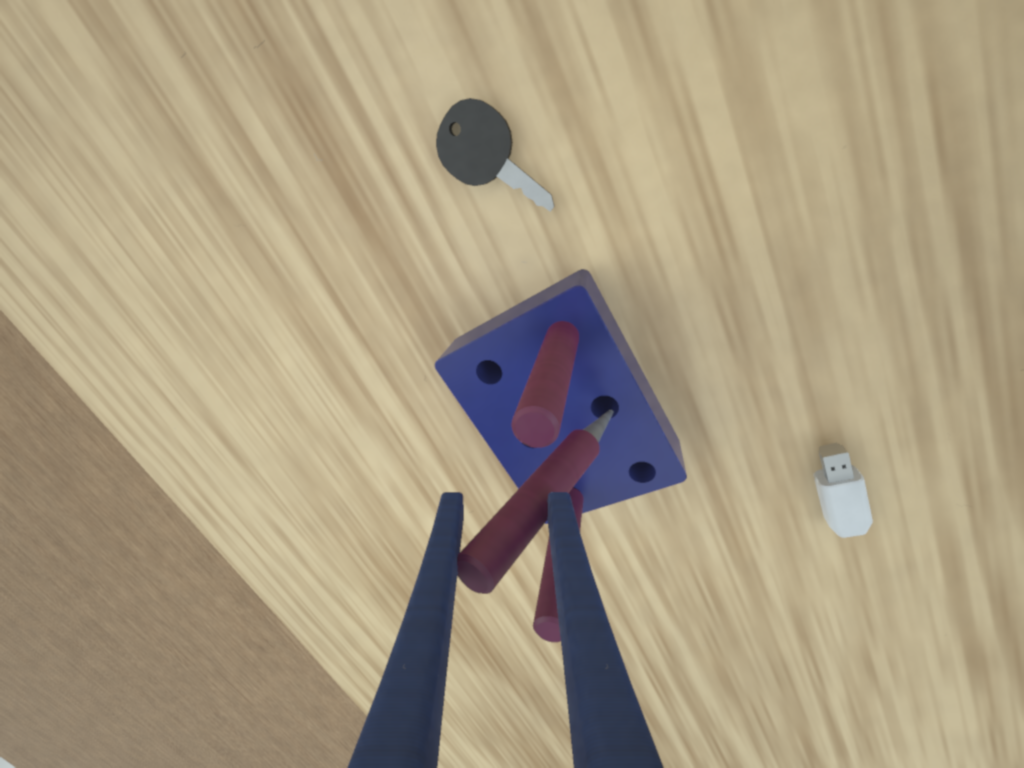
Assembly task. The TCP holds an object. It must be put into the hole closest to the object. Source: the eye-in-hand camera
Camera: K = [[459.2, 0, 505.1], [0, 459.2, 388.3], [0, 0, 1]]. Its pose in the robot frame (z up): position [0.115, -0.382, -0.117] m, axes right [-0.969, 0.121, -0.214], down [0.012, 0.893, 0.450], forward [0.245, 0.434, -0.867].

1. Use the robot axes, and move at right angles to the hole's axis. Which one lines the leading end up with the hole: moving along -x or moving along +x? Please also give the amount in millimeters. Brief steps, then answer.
Move right ≈ -2.3 mm, along [-1.00, 0.06, 0.00]
Move farther from the camera ≈ -0.6 mm, along [0.06, 1.00, 0.00]
x: -2.3 × -1.0 + -0.6 × 0.06 = 2.3 mm
Final answer: 2.3 mm +x
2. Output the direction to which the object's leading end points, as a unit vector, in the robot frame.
[-0.35, 0.02, -0.94]
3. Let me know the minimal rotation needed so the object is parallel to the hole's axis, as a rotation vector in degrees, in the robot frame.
[-1, -21, 0]
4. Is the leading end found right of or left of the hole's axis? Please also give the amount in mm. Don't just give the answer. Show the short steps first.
Leading end at (611, 411), hole at (604, 407)
Gap along the axis ≈ 1.6 mm
Pushed straight in, it lands at (611, 409)
Its miss has a component of 6.6 px right
Scale that way ≈ 2.93 px/mm
Offset = 6.6 / 2.93 = 2.3 mm
Final answer: 2.3 mm right
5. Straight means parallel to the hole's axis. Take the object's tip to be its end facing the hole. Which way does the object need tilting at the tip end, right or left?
Left
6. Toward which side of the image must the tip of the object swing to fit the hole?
Left
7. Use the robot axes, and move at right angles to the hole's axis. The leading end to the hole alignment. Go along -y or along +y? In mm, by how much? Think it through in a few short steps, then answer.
Move right ≈ -2.3 mm, along [-1.00, 0.06, 0.00]
Move farther from the camera ≈ -0.6 mm, along [0.06, 1.00, 0.00]
y: -2.3 × 0.06 + -0.6 × 1.0 = -0.7 mm
Final answer: 0.7 mm -y
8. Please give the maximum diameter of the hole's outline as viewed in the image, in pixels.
28
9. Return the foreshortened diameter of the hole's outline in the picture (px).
24
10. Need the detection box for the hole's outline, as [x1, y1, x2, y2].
[590, 395, 619, 419]
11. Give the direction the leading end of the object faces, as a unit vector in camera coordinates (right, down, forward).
[0.54, -0.41, 0.73]
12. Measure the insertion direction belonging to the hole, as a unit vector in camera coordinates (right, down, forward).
[0.21, -0.45, 0.87]
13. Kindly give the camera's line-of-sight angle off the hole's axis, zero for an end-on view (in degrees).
29
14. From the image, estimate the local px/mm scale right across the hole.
2.9
